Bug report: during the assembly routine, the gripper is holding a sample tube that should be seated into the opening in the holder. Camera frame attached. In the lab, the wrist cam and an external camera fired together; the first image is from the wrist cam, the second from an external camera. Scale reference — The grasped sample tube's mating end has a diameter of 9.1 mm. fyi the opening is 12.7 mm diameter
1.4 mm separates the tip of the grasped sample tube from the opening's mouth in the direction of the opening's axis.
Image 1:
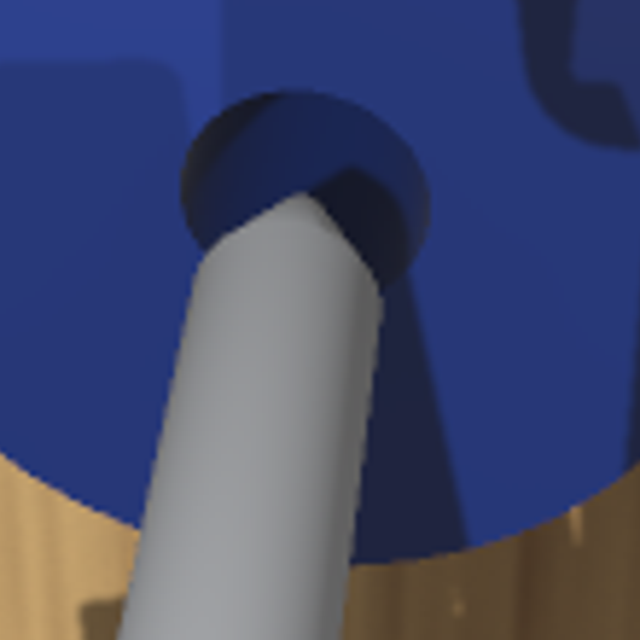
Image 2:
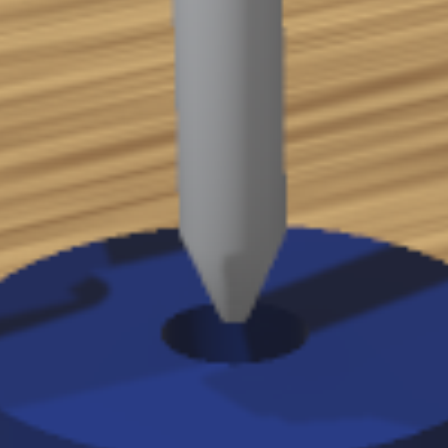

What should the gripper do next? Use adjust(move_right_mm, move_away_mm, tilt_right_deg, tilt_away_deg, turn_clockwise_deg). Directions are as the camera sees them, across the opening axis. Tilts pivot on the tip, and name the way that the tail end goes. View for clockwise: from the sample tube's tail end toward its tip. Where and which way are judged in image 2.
adjust(0.0, 0.1, 0, 0, 0)
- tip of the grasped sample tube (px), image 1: (301, 214)
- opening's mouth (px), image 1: (306, 201)
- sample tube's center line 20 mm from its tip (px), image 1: (263, 446)
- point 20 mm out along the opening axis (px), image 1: (264, 429)
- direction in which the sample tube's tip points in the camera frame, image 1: [-0.05, -0.66, 0.75]
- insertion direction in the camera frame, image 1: [-0.05, -0.66, 0.75]
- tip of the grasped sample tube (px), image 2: (234, 317)
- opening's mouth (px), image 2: (234, 332)
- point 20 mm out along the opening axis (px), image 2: (231, 115)
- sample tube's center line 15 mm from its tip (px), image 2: (231, 155)
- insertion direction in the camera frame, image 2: [0.06, 0.93, 0.36]
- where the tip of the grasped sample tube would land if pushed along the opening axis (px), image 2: (234, 332)
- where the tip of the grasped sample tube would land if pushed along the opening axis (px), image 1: (304, 200)
